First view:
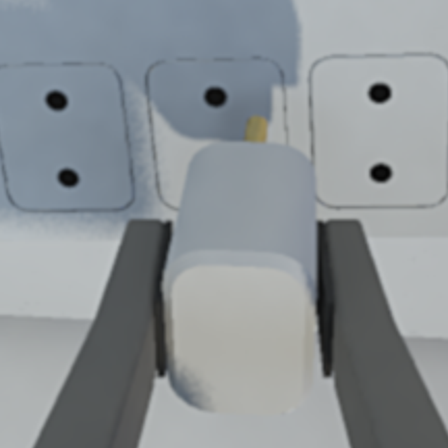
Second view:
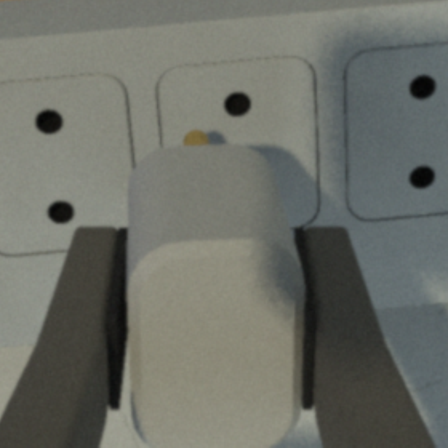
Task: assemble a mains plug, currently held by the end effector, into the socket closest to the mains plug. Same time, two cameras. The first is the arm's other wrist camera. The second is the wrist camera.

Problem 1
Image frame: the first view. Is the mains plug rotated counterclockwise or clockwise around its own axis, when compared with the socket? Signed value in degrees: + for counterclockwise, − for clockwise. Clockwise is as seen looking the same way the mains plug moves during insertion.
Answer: -4

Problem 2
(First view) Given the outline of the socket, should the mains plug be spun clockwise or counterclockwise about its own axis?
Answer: Counterclockwise

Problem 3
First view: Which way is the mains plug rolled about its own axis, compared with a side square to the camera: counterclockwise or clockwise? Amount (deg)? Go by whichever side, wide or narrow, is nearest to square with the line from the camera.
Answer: Counterclockwise, 5 degrees

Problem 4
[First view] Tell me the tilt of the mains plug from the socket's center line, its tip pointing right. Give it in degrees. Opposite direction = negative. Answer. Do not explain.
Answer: -1

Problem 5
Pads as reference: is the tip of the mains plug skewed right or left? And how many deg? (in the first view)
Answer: Right, 4 degrees

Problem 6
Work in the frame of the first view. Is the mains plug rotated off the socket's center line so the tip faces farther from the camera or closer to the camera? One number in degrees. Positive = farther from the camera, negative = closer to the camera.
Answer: -4

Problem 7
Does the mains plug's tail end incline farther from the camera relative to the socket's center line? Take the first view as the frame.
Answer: Yes

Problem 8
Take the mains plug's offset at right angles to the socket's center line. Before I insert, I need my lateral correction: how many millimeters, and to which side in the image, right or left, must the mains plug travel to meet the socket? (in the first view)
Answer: 8.8 mm, left

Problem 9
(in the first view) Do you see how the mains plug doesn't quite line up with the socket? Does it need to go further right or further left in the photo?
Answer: It needs to go further left.

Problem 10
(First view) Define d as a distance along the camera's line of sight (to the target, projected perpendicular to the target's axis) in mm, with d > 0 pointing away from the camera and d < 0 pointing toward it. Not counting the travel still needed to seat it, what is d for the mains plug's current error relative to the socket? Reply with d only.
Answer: -2.2

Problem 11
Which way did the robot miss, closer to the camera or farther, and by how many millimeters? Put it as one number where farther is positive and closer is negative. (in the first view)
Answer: -2.2 mm
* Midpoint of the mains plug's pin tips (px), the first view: [257, 164]
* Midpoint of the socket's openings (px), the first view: [218, 137]
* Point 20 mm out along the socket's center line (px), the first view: [208, 187]
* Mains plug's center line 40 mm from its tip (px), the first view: [242, 305]
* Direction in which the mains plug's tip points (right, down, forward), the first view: [0.07, -0.42, 0.90]
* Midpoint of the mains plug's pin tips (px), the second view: [196, 190]
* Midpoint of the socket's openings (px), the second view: [240, 150]
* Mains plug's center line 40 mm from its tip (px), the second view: [213, 321]
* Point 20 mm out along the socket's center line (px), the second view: [252, 207]
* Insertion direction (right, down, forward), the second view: [-0.08, -0.34, 0.94]
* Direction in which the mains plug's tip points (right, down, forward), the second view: [-0.07, -0.28, 0.96]
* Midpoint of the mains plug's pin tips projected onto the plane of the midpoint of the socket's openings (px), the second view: [192, 156]
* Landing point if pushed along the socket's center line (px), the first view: [260, 135]
